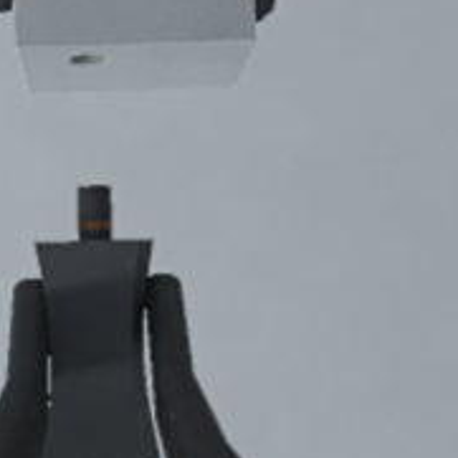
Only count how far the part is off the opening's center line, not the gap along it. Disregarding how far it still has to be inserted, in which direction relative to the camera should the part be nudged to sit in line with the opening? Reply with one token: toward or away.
away
